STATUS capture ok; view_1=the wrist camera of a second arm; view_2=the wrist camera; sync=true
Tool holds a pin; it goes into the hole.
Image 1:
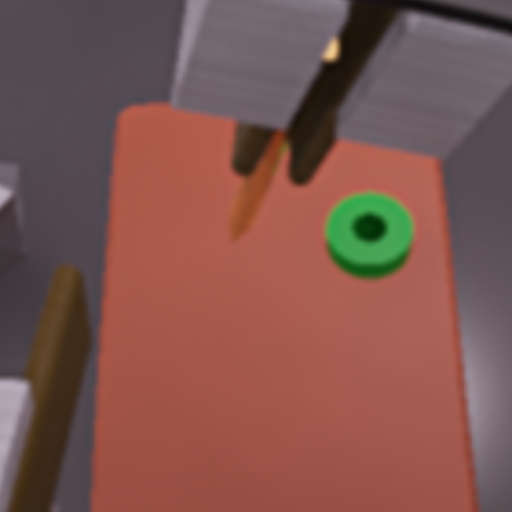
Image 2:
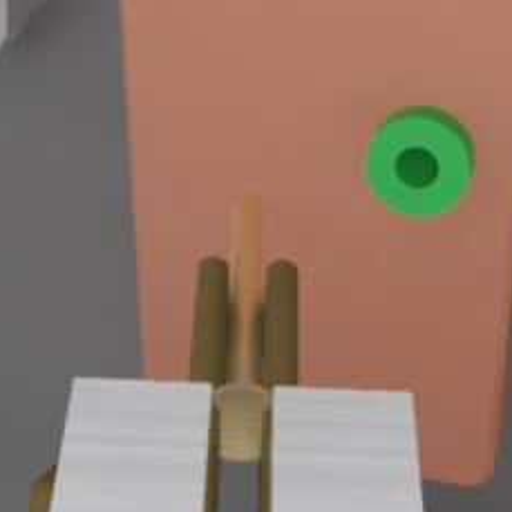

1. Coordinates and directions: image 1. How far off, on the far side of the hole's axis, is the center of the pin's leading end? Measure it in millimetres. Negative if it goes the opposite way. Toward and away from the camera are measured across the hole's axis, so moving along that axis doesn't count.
-4
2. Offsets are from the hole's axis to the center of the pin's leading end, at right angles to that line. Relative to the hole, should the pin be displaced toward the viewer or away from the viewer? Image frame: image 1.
Away from the viewer
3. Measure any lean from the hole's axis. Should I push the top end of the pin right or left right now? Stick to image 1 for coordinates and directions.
Left
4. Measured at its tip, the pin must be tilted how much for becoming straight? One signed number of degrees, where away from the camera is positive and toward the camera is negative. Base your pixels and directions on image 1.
-3°
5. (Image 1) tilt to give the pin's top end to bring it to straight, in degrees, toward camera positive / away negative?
-3°
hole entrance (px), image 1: (369, 227)
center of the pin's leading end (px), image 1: (232, 240)
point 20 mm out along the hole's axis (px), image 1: (372, 152)
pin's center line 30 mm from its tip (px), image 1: (276, 132)
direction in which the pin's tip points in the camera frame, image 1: [-0.27, 0.46, 0.84]
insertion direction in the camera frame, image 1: [0.01, 0.52, 0.86]
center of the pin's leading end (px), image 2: (251, 191)
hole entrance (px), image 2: (416, 167)
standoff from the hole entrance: 4 mm
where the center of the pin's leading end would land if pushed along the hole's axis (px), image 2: (260, 179)
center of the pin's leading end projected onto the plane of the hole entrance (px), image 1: (234, 255)
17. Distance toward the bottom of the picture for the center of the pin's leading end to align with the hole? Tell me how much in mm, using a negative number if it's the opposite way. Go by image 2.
-5
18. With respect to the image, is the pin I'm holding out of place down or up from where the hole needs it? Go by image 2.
down
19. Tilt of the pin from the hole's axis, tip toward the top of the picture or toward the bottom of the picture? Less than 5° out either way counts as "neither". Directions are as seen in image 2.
neither
